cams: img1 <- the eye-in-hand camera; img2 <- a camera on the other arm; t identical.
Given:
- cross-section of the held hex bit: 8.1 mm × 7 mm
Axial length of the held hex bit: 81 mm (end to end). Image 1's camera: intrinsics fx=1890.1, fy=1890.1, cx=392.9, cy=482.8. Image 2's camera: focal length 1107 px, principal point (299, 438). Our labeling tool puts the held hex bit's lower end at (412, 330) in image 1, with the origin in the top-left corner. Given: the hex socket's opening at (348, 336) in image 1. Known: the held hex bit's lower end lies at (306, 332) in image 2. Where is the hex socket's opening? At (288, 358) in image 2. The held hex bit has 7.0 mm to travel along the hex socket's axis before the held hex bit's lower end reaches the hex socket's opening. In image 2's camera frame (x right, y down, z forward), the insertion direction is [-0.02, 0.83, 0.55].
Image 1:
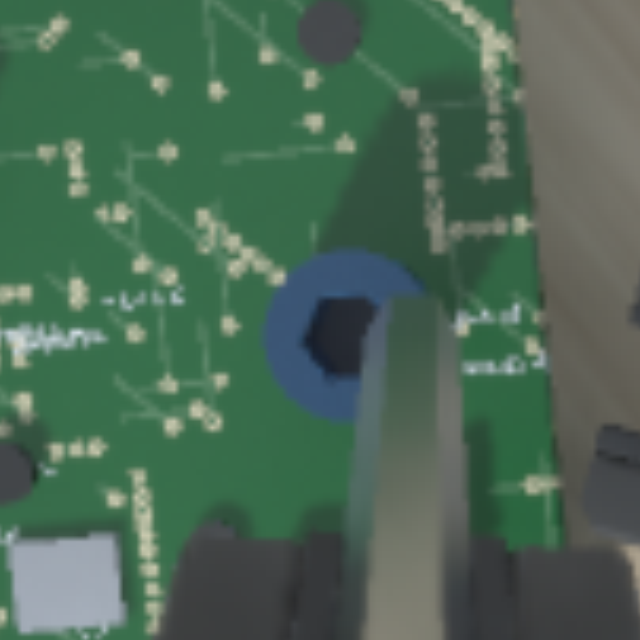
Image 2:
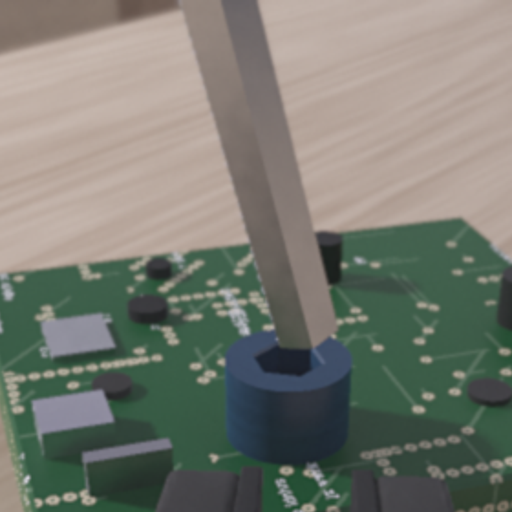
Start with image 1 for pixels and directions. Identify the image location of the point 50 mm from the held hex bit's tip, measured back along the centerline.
(406, 541)
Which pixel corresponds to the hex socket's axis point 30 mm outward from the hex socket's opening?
(305, 342)
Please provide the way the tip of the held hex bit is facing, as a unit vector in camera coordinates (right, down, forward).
[0.02, -0.35, 0.94]
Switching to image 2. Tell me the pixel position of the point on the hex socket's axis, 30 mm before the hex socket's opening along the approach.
(292, 120)
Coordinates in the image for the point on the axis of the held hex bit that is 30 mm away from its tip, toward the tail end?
(242, 92)
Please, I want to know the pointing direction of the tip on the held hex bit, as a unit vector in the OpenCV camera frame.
[0.22, 0.74, 0.64]
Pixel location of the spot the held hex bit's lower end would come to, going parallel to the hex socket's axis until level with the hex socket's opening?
(305, 384)
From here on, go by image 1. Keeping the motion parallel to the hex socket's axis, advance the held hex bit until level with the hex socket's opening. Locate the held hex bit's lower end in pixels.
(418, 329)
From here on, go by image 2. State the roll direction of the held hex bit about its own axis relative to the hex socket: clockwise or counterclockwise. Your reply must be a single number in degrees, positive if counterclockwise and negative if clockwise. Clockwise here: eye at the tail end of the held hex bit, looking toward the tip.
-8
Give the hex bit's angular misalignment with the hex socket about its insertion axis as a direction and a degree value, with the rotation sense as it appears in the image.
clockwise 8 deg
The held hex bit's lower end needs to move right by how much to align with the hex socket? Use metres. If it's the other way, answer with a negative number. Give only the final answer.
-0.0021
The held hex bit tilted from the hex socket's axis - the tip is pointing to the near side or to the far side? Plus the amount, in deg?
far side, 7 deg
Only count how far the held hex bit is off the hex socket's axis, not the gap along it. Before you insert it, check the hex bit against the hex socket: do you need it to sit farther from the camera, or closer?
Farther
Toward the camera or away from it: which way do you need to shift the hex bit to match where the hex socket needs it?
Away
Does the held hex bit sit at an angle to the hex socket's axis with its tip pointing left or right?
right
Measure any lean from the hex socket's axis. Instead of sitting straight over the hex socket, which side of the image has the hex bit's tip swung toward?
Right
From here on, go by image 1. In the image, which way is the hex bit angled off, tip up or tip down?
Tip up
